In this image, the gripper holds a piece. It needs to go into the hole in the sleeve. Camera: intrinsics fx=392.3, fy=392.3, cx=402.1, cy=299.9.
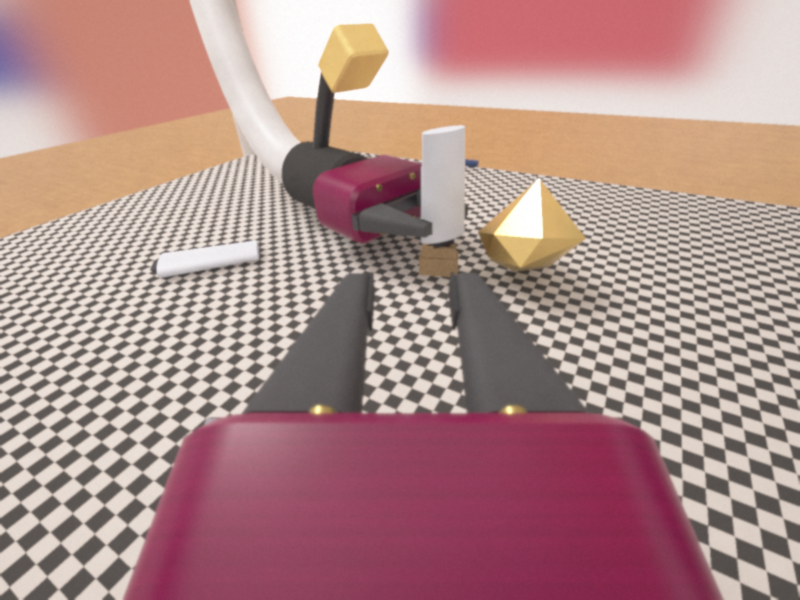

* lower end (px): (443, 245)
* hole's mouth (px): (439, 245)
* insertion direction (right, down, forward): [0.03, 0.82, 0.58]
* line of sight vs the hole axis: 63°
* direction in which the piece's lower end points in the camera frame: [0.06, 0.79, 0.61]
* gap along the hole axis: 0.5 mm
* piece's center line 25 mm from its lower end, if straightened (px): (444, 213)
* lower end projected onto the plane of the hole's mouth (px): (443, 246)

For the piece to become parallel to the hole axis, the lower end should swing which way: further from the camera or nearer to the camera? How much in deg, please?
2° nearer

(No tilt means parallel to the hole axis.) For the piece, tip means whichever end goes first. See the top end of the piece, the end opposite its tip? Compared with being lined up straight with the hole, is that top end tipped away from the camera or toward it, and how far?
Toward the camera, 2 degrees.

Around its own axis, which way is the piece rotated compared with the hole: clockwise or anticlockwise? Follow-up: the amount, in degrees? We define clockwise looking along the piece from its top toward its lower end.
32° anticlockwise

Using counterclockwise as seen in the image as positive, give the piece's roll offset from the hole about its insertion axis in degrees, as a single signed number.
32
